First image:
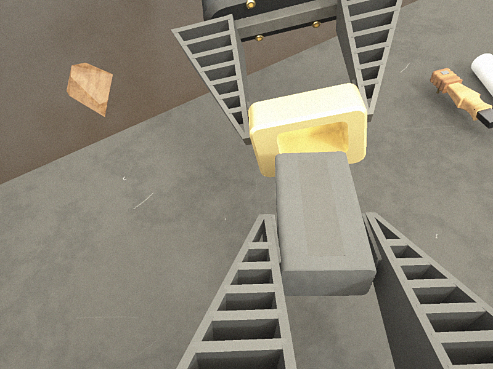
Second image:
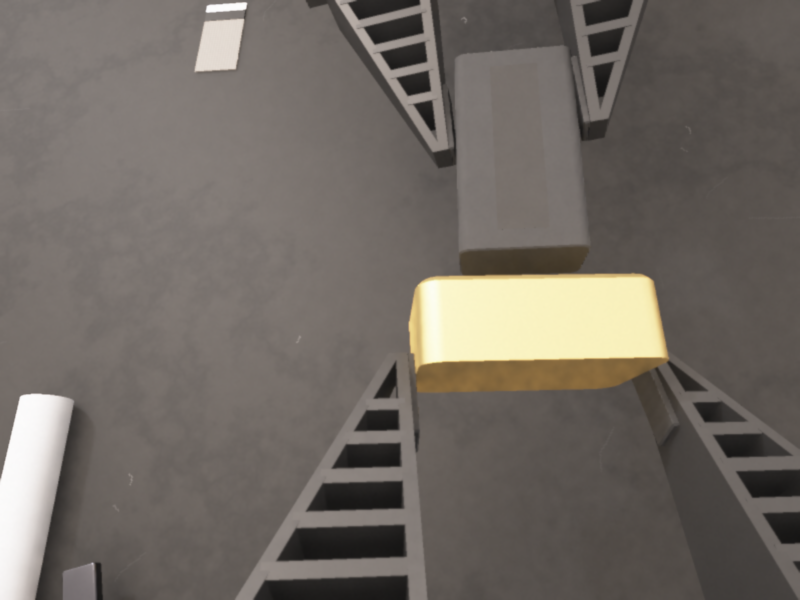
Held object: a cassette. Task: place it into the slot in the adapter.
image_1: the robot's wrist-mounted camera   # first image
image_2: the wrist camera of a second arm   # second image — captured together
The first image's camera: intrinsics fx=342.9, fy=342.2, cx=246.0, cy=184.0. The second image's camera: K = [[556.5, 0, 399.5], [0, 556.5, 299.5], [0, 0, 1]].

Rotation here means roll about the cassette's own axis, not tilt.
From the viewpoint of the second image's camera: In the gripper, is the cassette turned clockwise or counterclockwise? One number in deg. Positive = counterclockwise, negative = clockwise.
-6

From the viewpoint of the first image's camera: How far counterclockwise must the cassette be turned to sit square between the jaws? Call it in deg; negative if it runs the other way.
-6

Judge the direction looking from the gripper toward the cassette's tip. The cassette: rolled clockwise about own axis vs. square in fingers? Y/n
no
